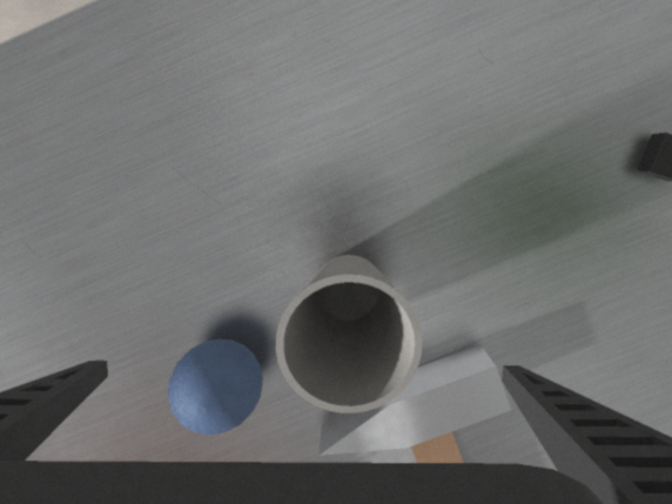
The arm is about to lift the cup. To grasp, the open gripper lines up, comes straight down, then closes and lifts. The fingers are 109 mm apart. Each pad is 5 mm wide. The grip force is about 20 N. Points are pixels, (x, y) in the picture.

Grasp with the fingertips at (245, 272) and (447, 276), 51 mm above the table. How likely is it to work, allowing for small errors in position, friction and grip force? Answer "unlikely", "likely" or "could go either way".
could go either way
